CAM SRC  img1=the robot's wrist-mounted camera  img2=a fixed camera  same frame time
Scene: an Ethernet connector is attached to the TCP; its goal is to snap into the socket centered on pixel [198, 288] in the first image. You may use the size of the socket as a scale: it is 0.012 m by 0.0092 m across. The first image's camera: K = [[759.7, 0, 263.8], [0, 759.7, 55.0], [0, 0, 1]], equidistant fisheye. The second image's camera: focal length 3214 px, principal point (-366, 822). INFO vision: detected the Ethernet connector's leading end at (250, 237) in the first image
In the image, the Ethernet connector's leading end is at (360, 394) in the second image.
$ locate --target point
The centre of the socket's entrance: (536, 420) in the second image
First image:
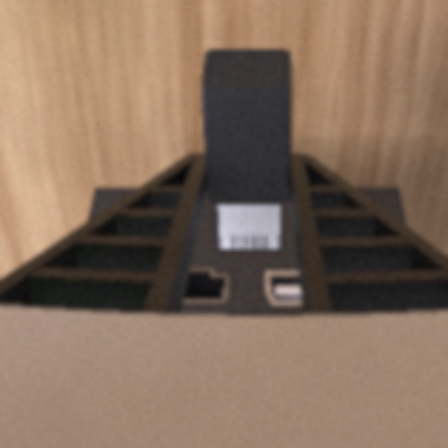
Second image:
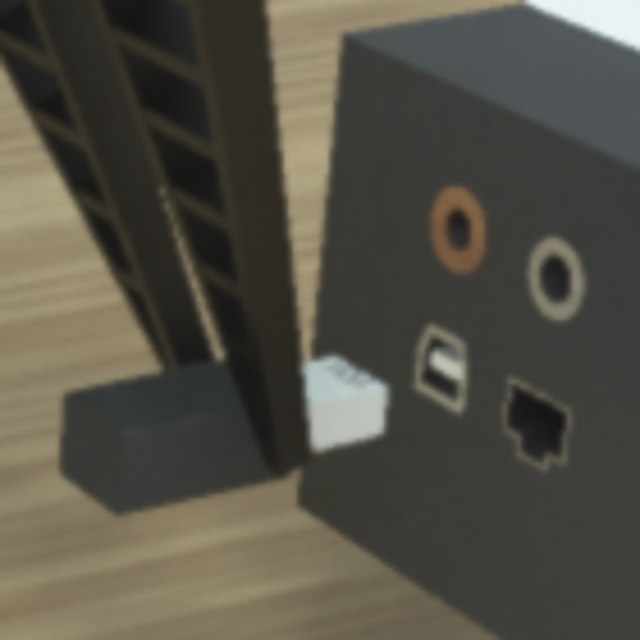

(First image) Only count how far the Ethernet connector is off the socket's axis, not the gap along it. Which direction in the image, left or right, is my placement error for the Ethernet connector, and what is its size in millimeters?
Right, 11.7 mm
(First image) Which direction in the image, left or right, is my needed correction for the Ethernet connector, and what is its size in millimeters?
Left, 11.7 mm
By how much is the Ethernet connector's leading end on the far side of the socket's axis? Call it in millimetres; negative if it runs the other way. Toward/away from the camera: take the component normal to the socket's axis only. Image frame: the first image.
-3.9
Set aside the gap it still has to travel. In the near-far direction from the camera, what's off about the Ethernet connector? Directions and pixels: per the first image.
It's too near the camera.
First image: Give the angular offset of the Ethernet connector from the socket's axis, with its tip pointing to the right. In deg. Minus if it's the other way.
0
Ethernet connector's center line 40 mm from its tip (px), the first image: (247, 77)
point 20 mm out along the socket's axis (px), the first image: (192, 227)
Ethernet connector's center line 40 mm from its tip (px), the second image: (104, 450)
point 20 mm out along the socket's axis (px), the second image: (413, 448)
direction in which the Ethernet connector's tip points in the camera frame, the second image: [0.91, -0.23, 0.35]
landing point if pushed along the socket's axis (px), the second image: (483, 367)
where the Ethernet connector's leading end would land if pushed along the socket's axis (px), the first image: (251, 298)
